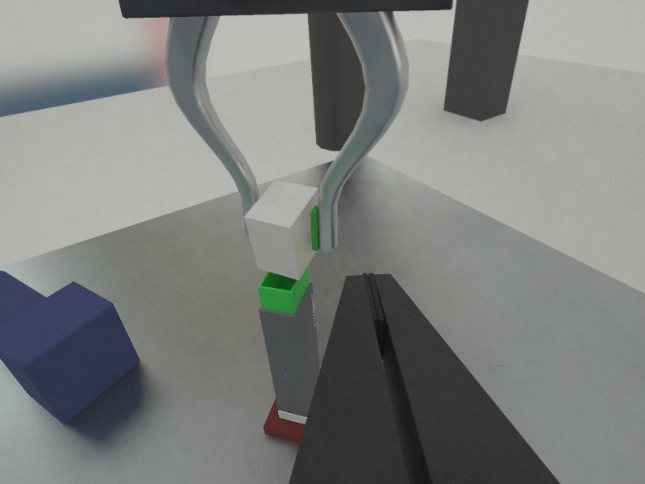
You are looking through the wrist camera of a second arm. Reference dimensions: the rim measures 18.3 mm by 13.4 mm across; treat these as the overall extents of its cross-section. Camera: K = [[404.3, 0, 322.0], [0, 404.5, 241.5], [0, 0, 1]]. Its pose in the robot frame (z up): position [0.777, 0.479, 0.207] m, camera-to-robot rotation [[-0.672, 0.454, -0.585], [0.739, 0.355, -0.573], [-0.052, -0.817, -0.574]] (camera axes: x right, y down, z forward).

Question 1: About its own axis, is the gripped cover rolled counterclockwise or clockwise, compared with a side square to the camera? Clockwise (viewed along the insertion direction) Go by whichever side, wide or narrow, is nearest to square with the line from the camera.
Clockwise

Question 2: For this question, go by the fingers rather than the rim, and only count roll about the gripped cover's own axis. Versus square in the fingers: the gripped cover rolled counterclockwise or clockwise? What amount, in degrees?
Clockwise, 7 deg

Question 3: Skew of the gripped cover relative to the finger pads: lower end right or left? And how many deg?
Left, 1 deg

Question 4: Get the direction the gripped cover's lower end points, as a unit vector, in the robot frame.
[-0.13, -0.09, -0.99]

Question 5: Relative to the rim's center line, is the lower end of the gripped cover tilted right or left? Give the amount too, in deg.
Right, 2 deg

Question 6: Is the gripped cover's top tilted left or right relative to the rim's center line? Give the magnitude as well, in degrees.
Left, 2 deg

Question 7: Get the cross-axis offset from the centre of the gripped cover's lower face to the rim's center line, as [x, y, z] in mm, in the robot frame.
[4.2, -1.2, 0.0]

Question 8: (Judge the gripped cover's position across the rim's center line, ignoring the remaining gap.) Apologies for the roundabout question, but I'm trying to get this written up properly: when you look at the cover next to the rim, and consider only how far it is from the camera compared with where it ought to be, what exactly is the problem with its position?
It's too far from the camera

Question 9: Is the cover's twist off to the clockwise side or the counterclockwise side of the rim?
clockwise

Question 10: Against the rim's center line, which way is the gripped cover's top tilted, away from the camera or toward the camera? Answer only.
Toward

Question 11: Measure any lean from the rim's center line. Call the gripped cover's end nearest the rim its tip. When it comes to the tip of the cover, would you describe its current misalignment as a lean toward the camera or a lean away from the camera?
Away

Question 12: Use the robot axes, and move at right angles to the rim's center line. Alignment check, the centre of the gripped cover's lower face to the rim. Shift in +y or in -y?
-y
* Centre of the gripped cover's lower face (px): (291, 254)
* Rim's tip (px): (283, 274)
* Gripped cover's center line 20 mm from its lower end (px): (284, 213)
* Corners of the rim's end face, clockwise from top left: (276, 257), (307, 262), (291, 293), (257, 287)
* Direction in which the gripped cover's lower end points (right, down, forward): [0.07, 0.72, 0.69]
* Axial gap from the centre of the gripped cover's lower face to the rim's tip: 7.6 mm
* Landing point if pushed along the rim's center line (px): (293, 270)
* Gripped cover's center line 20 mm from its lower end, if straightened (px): (286, 208)
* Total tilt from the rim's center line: 9 deg
